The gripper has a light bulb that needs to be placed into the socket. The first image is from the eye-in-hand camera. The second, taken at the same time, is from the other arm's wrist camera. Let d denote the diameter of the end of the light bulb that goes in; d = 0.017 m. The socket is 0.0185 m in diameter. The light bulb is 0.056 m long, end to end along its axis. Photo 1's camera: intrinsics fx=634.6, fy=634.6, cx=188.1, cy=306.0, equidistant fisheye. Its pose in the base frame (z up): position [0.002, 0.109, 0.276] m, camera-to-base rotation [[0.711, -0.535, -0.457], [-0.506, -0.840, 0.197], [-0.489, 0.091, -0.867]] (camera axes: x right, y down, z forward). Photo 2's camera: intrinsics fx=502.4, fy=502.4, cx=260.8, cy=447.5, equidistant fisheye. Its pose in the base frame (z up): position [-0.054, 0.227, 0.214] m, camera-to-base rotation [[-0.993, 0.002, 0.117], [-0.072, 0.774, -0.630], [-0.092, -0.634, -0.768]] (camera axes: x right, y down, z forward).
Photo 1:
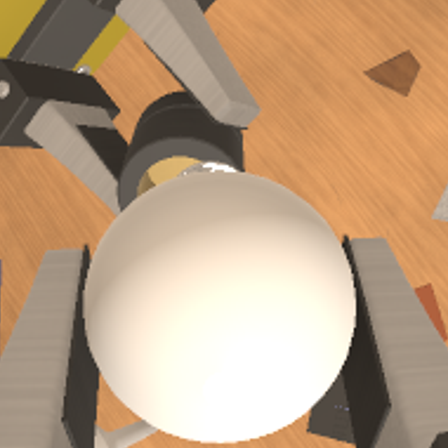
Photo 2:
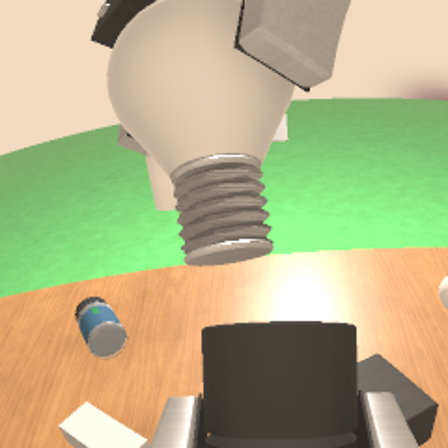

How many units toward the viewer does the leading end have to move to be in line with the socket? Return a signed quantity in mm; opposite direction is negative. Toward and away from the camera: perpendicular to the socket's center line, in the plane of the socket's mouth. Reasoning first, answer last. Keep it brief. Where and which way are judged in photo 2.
Photo 2: leading end at (229, 257), socket at (278, 326)
Photo 1: leading end at (210, 201), socket at (181, 196)
Let g be the gap along the axis, d the offset away from photo 2's camera, and s the offset to the right in photo 2
s ≈ -8.5 mm
In photo 2 it looks 12.9 mm out along the axis: 1.0 g - 0.06 d = 12.9
In photo 1 it looks 5.5 mm across the axis (right is positive): 0.85 d - 0.52 s = 5.5
Solving: g = 13.0 mm, d = 1.3 mm
Answer: +1.3
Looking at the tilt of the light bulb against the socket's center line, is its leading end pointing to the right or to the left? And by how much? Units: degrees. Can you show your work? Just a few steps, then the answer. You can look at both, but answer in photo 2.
Leading end at (229, 257)
50 mm back along its center line: (194, 31)
If it were straight, that would be at (226, 32)
The difference has a component of 31.8 px to the left
At about 5.01 px/mm, that's 31.8 / 5.01 = 6.3 mm
Its rear end leans asin(6.3 / 50) = 7° that way, so its leading end points to the right
Answer: right, 7°
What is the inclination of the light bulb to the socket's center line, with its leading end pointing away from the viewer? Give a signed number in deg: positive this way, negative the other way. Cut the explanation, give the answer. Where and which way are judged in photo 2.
+2
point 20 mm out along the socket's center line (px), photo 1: (174, 247)
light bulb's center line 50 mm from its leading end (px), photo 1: (224, 357)
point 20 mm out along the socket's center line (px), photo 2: (276, 217)
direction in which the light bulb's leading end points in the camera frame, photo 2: [0.15, 0.96, 0.22]
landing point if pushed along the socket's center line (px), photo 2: (230, 327)
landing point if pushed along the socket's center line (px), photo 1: (211, 172)
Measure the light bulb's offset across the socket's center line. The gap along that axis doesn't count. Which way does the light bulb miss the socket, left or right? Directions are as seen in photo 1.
right
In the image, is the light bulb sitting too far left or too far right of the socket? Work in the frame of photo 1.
Right
